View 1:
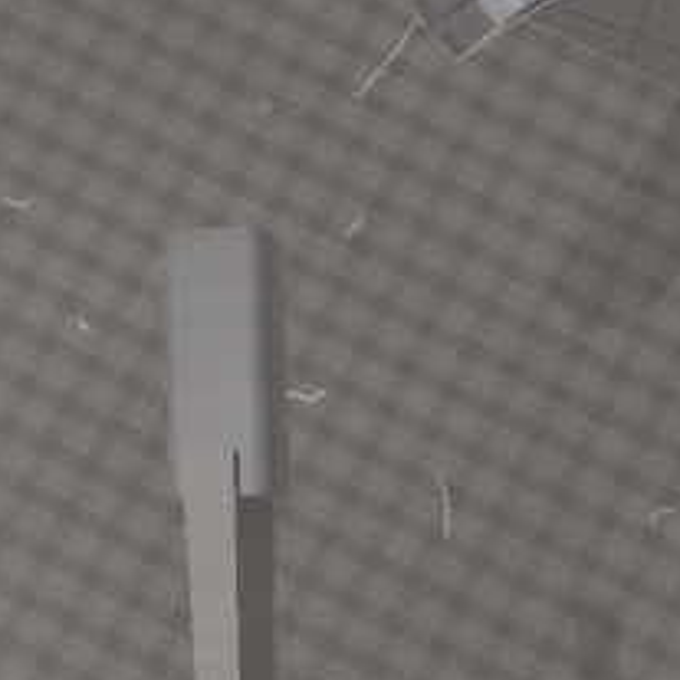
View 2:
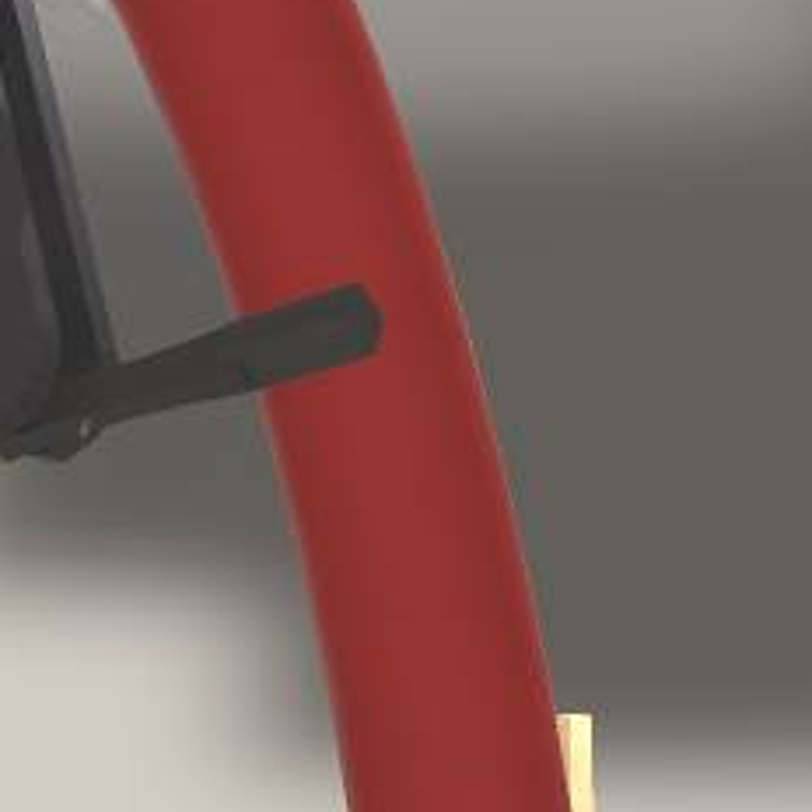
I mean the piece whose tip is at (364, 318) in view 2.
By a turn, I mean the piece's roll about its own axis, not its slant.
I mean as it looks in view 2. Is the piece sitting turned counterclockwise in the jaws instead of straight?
no
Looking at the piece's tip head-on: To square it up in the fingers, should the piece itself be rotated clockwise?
no
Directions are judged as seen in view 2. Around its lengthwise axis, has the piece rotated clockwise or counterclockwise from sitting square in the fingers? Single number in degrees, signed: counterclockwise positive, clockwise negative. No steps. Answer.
-28
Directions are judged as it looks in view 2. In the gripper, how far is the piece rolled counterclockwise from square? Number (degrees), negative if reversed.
-28
